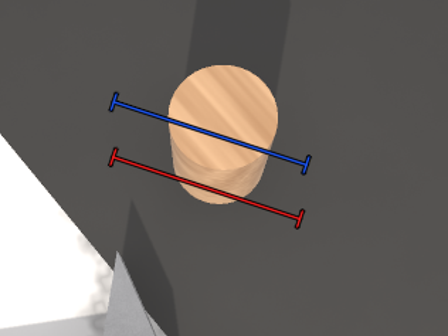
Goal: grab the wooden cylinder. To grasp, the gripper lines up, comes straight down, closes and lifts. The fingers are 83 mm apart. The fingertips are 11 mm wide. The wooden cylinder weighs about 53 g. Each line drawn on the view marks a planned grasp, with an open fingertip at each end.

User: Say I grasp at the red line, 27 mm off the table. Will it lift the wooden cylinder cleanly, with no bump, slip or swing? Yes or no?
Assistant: No
